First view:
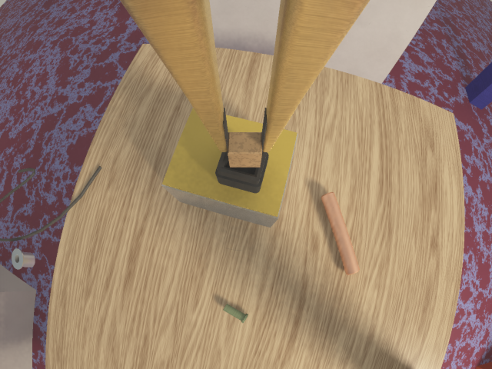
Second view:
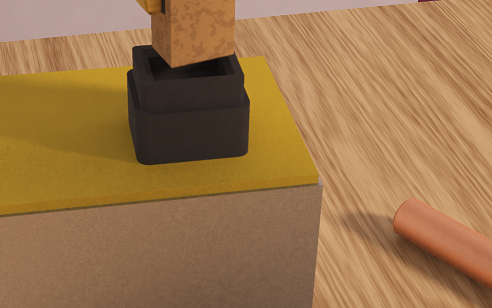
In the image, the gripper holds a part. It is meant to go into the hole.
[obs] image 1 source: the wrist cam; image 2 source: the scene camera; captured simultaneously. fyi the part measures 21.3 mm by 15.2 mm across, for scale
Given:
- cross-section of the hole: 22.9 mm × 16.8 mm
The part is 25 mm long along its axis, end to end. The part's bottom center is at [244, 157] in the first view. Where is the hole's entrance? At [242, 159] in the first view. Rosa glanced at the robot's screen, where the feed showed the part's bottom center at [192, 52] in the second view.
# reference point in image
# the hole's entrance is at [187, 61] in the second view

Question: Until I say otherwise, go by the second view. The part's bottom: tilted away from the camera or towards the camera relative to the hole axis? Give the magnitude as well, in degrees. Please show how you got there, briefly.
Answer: If it were straight, the part would be seen about 62° from end-on
It's seen about 62° from end-on
Its rear end leans 62 - 62 = 0°
Answer: 0°
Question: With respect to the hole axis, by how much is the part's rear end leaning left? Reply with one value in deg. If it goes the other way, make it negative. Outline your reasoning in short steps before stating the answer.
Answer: Bottom at [192, 52]
10 mm back along its center line: [192, 23]
If it were straight, that would be at [192, 23]
The difference has a component of 0.0 px left
At about 3.25 px/mm, that's 0.0 / 3.25 = 0.0 mm
Its rear end leans asin(0.0 / 10) = 0° that way
Answer: 0
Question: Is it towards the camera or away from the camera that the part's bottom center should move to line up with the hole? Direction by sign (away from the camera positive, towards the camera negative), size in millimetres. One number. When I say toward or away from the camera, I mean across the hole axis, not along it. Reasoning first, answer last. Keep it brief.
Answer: The second view: bottom at [192, 52], hole at [187, 61]
The first view: bottom at [244, 157], hole at [242, 159]
Let g be the gap along the axis, d the offset away from the second view's camera, and s the offset to the right in the second view
s ≈ 1.7 mm
In the second view it looks 3.1 mm out along the axis: 0.88 g + 0.48 d = 3.1
In the first view it looks 1.3 mm out along the axis: 0.38 g + 0.83 d - 0.42 s = 1.3
Solving: g = 2.9 mm, d = 1.1 mm
Answer: -1.1
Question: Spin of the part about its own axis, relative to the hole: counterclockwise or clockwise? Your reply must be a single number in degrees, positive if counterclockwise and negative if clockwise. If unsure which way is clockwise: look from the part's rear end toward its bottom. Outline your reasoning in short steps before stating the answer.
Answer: Across its bottom, its midline runs from [163, 58] to [220, 45]
Matched to the hole, that would run from [161, 54] to [223, 49]
So it's rolled about 16° counterclockwise
Answer: 16
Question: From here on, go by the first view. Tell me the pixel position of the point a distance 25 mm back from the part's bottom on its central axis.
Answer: [244, 142]
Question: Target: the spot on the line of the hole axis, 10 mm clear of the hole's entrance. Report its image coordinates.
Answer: [242, 154]
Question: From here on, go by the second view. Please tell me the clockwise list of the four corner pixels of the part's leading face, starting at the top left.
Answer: [154, 48], [211, 36], [230, 55], [172, 68]
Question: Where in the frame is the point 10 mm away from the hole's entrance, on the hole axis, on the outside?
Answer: [187, 33]
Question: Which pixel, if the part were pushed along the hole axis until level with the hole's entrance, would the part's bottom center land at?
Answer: [192, 60]
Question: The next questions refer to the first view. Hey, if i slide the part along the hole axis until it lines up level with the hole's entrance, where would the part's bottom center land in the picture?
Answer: [244, 159]
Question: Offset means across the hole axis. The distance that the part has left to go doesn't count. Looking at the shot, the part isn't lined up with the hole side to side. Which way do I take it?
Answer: Left
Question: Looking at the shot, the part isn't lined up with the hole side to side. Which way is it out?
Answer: Right
